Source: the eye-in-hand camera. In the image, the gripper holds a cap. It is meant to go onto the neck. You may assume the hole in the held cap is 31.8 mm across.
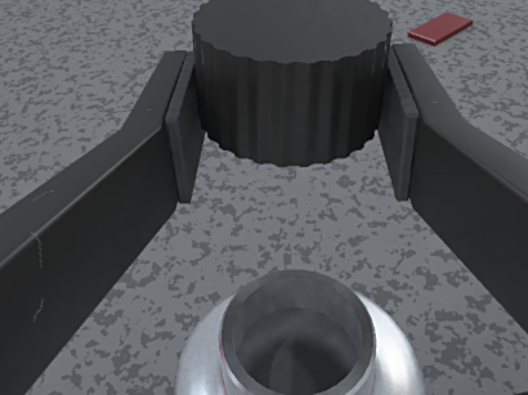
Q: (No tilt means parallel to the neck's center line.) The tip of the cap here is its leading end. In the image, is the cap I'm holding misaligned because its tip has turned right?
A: No
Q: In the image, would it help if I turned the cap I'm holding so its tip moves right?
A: Yes
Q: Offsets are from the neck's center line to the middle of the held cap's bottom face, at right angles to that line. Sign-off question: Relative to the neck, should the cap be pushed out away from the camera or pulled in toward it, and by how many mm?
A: In toward the camera, 27.7 mm
